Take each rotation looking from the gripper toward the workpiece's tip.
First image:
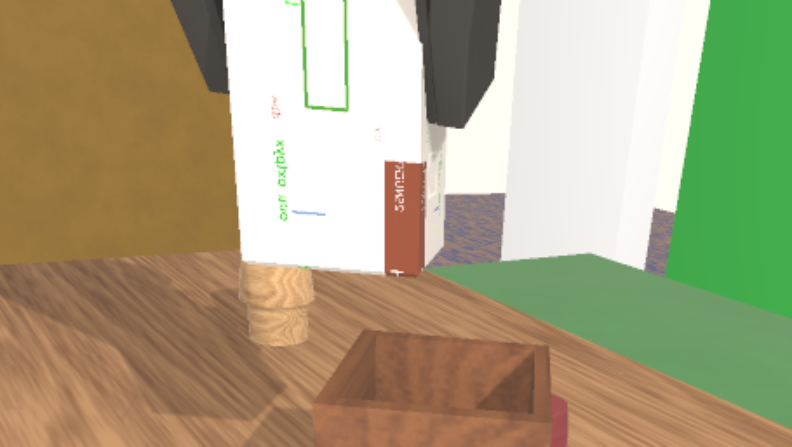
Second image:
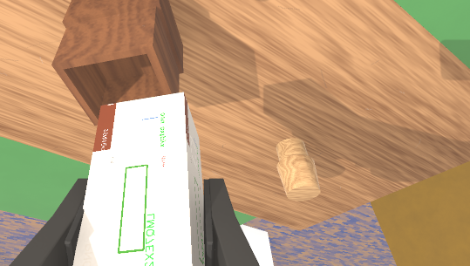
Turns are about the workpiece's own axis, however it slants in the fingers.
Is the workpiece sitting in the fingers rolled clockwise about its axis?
No

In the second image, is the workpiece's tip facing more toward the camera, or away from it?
Away

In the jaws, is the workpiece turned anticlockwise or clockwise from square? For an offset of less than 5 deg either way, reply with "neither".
Anticlockwise
